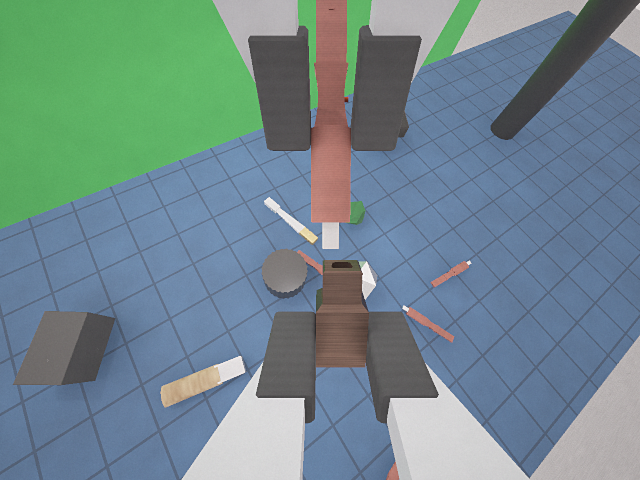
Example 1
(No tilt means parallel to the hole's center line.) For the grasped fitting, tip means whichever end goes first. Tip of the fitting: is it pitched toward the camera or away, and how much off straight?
Toward, 13°
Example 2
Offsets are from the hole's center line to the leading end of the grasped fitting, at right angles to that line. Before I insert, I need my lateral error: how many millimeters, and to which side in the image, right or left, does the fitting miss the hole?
2.6 mm, left
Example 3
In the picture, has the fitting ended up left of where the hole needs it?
Yes
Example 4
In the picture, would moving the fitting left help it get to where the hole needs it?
No
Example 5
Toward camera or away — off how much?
9.1 mm away from the camera.
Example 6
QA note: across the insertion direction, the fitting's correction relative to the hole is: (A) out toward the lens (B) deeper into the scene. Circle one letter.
A
